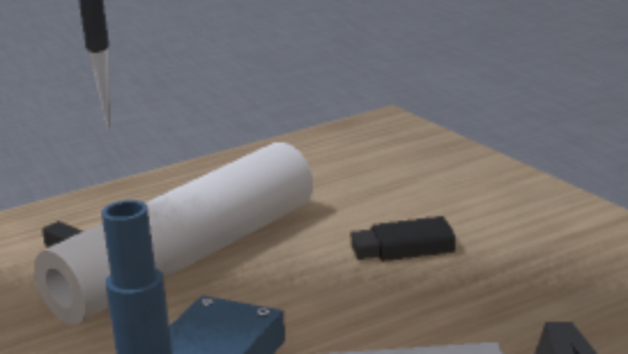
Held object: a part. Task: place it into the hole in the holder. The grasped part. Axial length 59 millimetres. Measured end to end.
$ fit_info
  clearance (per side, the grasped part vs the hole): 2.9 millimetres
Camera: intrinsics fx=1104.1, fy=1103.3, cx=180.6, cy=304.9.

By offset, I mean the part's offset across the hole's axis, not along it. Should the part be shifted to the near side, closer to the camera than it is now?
No
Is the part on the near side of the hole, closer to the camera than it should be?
Yes
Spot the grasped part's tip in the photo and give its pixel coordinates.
(109, 127)
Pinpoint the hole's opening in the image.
(124, 209)
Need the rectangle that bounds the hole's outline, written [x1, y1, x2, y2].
[106, 202, 142, 217]
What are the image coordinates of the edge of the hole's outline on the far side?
(123, 202)
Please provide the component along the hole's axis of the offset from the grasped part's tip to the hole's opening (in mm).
27.4 mm
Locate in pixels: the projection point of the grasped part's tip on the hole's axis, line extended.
(112, 123)
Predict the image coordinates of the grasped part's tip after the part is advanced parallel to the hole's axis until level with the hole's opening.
(121, 214)
